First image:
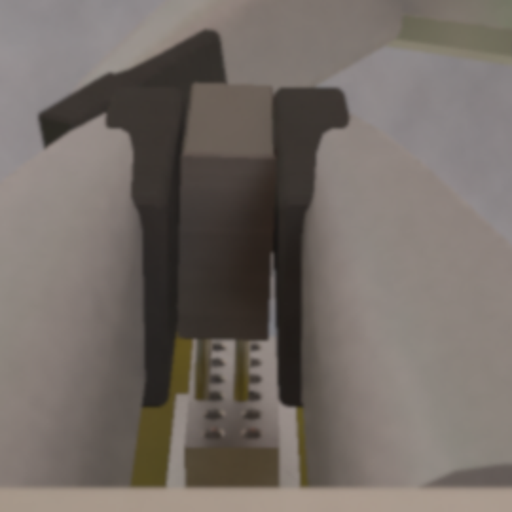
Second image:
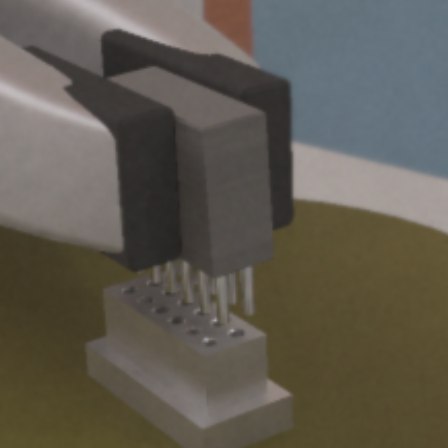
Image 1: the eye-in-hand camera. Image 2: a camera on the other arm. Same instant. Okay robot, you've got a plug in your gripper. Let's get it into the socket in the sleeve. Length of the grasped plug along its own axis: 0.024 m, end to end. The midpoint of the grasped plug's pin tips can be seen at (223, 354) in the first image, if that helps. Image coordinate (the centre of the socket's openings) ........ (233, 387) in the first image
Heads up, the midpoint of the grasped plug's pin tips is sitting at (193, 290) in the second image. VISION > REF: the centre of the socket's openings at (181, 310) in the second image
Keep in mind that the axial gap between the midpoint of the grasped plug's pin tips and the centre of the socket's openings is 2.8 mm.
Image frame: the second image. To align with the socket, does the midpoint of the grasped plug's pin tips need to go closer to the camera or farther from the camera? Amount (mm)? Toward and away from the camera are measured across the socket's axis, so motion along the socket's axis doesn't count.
0.6 mm farther
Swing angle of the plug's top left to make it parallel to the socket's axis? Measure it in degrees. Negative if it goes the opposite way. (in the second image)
-1.7
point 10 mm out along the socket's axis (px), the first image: (233, 289)
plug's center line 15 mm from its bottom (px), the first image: (228, 206)
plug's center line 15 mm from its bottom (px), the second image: (183, 170)
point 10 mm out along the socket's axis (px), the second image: (177, 232)
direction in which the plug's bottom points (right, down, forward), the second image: [0.05, 0.89, 0.45]
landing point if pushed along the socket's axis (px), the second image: (195, 312)
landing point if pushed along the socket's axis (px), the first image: (223, 381)
